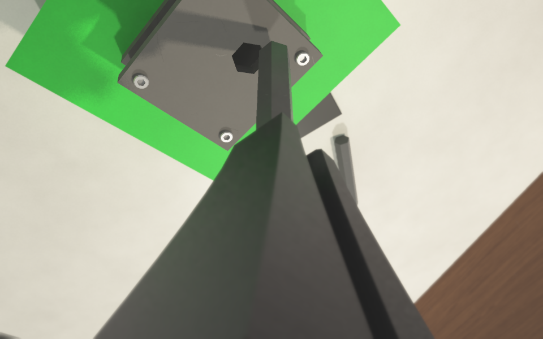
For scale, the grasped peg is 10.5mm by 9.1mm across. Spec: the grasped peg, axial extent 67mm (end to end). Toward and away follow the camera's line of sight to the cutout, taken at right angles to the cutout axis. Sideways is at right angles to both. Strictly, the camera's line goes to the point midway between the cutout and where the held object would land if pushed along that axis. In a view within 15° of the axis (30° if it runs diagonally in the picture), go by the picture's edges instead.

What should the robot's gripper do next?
Swing the grasped peg's tail end 13° right, pivoting on its tip. Twist it 3° counterclockwise, as seen from its tail end. Shift the grasped peg 8.2 mm left and 1.1 mm away from the camera. Then slide it straight in.
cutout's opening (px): [248, 58]
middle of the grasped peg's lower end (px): [274, 55]
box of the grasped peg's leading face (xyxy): [259, 41, 289, 68]
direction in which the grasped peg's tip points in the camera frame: [0.00, -0.71, 0.70]
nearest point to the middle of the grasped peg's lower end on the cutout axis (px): [252, 69]
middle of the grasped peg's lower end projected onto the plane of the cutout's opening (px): [269, 45]
